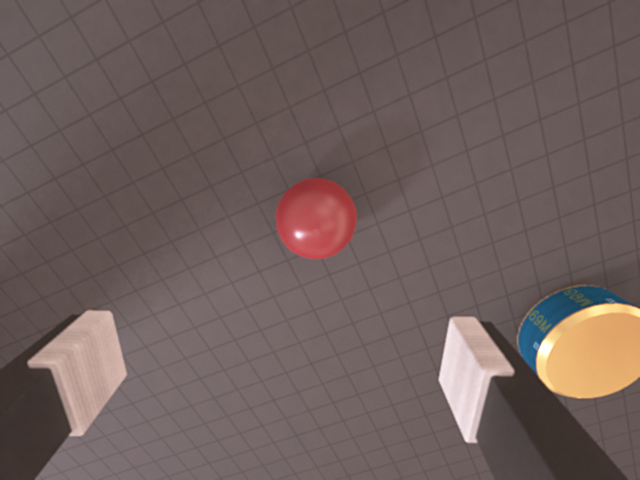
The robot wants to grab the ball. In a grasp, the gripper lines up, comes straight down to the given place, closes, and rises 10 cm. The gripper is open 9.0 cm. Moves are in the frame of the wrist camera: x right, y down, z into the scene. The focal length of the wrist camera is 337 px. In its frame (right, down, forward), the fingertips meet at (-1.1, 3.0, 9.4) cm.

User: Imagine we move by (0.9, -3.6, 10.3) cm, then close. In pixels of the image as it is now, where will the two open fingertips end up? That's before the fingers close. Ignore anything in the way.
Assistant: (240, 227) and (394, 230)

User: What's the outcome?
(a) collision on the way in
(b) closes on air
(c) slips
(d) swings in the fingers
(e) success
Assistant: c

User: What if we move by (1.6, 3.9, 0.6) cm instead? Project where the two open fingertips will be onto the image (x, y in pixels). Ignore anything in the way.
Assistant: (186, 468) and (491, 473)

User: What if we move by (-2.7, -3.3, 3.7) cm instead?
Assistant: (106, 230) and (338, 234)

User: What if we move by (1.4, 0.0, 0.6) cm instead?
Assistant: (178, 338) and (483, 343)

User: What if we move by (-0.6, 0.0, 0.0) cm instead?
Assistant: (100, 344) and (423, 349)
